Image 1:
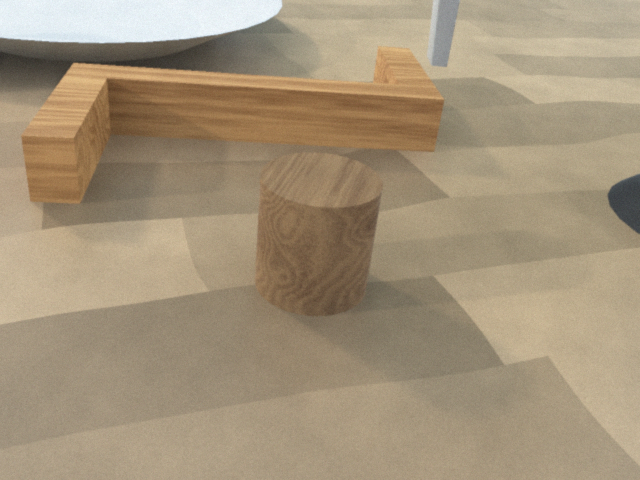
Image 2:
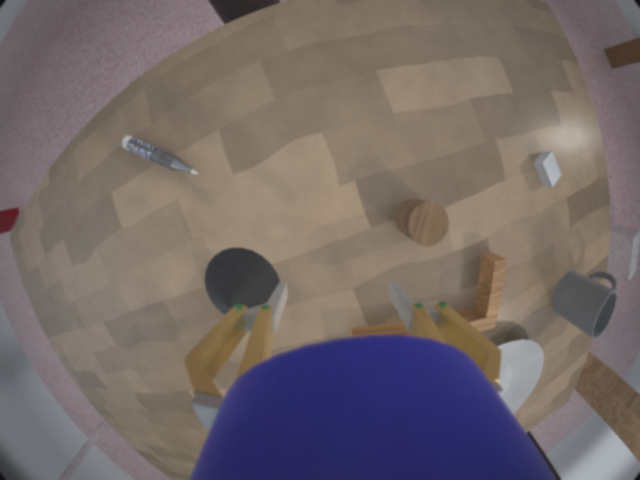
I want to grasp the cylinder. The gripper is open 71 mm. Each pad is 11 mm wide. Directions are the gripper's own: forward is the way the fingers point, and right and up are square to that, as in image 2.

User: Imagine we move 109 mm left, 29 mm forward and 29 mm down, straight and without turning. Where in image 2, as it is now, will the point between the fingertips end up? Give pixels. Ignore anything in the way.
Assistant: (213, 302)

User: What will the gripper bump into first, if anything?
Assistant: Nothing

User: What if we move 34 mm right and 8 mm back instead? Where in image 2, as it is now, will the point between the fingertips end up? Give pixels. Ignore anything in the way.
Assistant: (390, 293)

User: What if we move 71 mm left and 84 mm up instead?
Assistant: (230, 167)

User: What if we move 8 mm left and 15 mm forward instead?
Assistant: (326, 281)

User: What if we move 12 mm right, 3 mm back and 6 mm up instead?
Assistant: (357, 283)
